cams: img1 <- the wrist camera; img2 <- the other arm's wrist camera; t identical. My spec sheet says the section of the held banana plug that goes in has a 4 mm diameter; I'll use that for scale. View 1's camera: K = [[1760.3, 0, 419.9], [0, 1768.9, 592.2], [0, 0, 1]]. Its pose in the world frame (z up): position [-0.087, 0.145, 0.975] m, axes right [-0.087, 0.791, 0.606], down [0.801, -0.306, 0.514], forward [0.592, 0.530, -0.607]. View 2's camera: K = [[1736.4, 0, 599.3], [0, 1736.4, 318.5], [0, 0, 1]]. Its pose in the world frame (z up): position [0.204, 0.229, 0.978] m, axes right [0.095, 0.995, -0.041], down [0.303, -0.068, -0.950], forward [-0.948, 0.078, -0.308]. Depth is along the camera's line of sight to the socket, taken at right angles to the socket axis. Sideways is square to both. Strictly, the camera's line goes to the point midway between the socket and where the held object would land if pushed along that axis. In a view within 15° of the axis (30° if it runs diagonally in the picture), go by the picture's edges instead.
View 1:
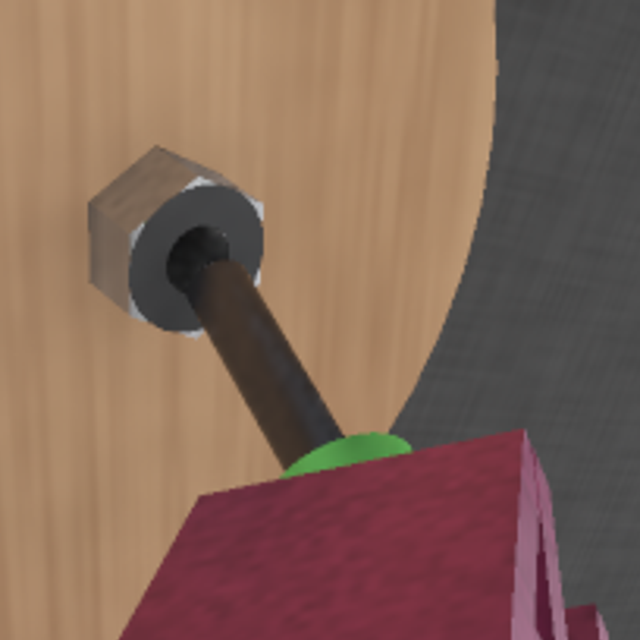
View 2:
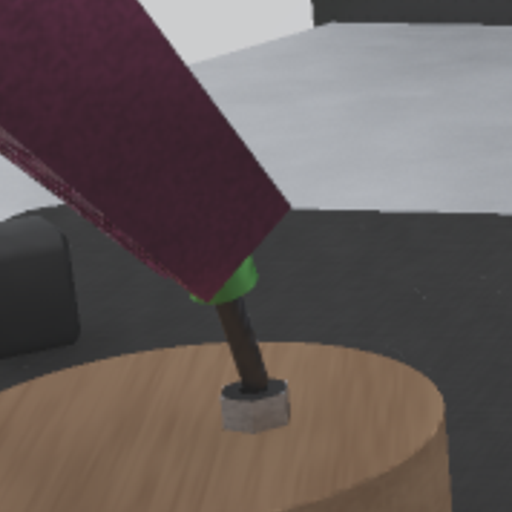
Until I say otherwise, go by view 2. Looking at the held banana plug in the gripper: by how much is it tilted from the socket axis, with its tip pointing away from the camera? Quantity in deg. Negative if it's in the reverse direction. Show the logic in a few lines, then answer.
If it were straight, the held banana plug would be seen about 71° from end-on
It's seen about 56° from end-on
Its back end leans 71 - 56 = 15° toward the camera, so its tip points away from the camera
Answer: +15
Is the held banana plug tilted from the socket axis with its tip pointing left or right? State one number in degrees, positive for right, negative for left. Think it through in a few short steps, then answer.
Tip at [256, 385]
10 mm back along its center line: [238, 330]
If it were straight, that would be at [249, 320]
The difference has a component of 12.2 px left
At about 7.13 px/mm, that's 12.2 / 7.13 = 1.7 mm
Its back end leans asin(1.7 / 10) = 10° that way, so its tip points right
Answer: +10
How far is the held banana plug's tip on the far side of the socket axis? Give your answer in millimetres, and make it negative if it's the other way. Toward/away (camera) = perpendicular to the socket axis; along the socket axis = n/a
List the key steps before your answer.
View 2: tip at [256, 385], socket at [254, 389]
View 1: tip at [213, 278], socket at [197, 259]
Let g be the gap along the axis, d the offset away from view 2's camera, and s the offset to the right in view 2
s ≈ 0.4 mm
In view 2 it looks 0.5 mm out along the axis: 0.94 g + 0.33 d = 0.5
In view 1 it looks 1.4 mm out along the axis: 0.65 g - 0.58 d + 0.49 s = 1.4
Solving: g = 0.9 mm, d = -1.1 mm
Answer: -1.1
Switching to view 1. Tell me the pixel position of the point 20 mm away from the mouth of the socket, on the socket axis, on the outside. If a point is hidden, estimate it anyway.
[394, 409]
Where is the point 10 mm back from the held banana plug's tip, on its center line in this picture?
[279, 394]
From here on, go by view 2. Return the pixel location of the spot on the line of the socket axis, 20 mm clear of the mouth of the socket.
[239, 257]
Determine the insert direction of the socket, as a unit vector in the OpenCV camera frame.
[0.04, 0.95, 0.31]
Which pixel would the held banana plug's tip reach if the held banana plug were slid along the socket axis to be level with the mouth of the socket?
[257, 391]
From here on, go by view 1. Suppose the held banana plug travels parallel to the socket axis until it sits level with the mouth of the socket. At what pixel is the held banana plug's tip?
[205, 272]
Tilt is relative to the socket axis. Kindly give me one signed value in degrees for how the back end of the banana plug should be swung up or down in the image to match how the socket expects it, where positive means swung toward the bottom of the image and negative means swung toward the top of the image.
-17°
